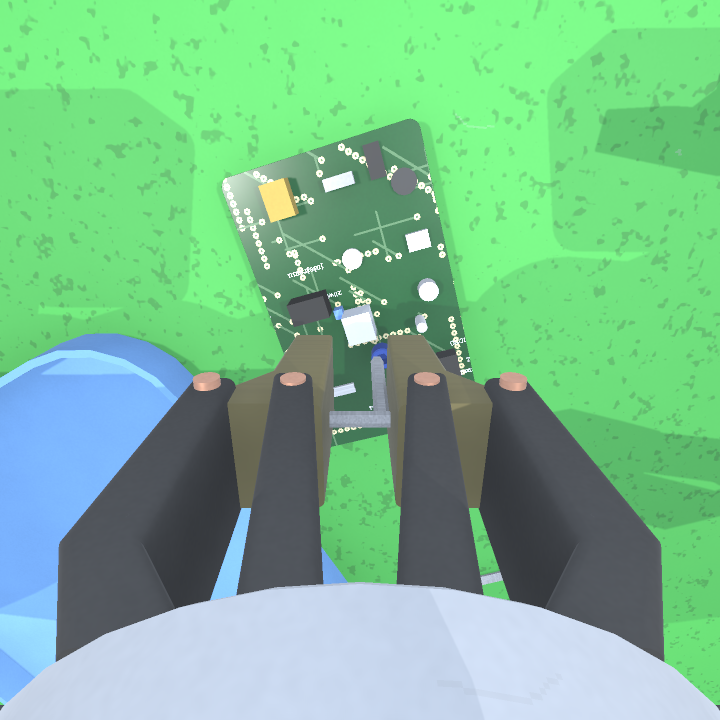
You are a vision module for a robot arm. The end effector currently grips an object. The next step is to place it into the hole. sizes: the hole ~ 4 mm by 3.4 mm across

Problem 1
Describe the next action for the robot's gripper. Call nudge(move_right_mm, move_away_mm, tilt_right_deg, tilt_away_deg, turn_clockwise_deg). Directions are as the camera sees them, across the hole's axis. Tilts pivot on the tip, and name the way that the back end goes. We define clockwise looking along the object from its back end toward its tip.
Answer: nudge(1.6, 2.4, -2, 0, -16)
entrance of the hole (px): x=382, y=359
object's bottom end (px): x=376, y=361
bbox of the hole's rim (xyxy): [376, 353, 388, 364]
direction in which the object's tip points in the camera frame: [0.00, -0.39, 0.92]
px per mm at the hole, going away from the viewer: 3.1
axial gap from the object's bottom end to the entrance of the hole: 7.0 mm
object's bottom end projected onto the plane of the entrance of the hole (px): x=376, y=352
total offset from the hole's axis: 2.8 mm
